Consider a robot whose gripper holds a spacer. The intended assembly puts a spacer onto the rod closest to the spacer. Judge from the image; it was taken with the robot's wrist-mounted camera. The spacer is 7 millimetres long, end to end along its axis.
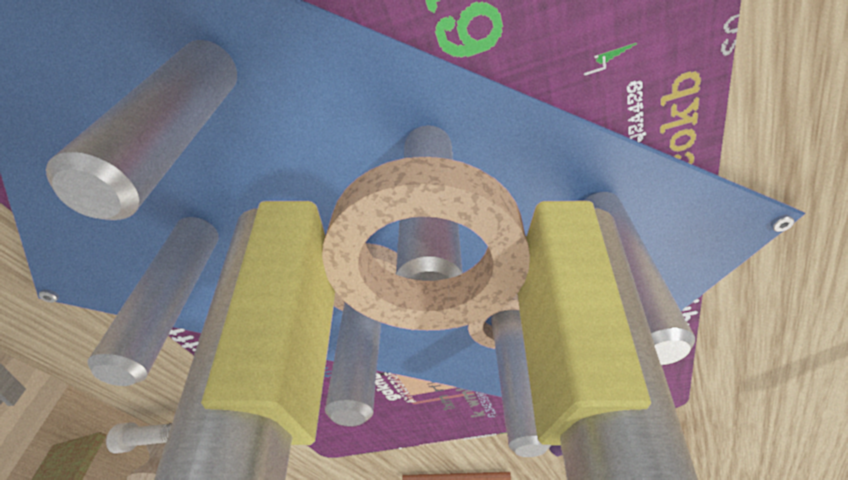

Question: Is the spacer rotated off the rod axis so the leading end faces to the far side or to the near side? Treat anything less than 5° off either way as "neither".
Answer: neither
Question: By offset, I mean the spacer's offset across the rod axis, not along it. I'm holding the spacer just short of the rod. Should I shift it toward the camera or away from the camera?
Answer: I should shift it away from the camera.
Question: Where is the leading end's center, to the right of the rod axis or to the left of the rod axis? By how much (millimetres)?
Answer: 0.4 mm left
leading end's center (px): [426, 238]
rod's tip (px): [429, 288]
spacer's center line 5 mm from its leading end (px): [425, 259]
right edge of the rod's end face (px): [453, 287]
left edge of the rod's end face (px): [404, 288]
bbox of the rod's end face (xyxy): [404, 270, 453, 303]
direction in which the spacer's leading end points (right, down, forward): [0.02, -0.68, 0.74]
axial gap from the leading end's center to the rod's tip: 1.7 mm
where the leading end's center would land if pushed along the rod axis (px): [426, 232]
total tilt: 1°
